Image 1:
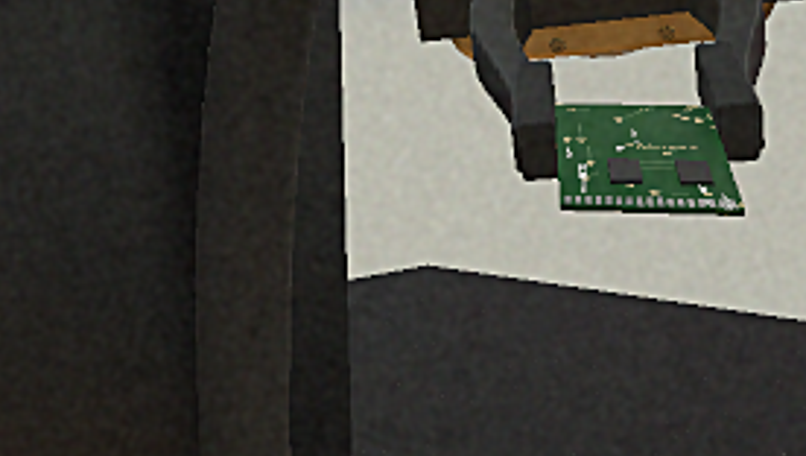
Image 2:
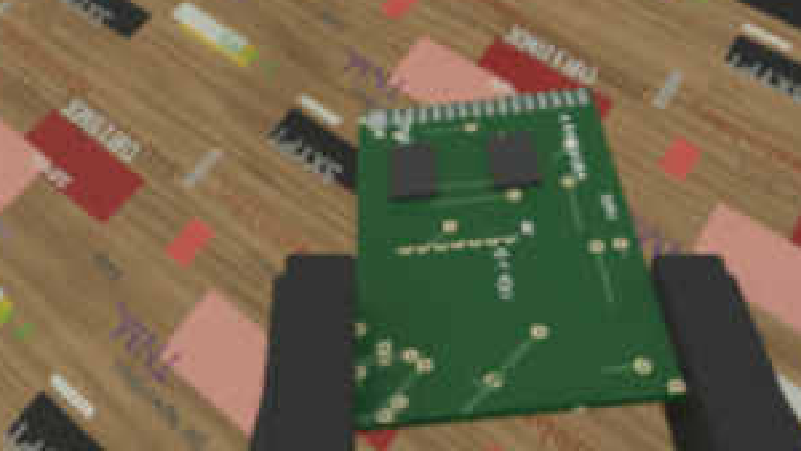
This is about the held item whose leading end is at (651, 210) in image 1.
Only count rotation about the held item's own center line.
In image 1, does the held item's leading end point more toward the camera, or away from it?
toward
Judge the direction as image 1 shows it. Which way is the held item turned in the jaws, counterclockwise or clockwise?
clockwise
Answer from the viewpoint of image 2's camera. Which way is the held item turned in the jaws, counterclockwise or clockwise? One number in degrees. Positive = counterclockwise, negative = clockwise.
+8
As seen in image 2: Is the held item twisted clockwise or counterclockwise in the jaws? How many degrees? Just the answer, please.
8° counterclockwise
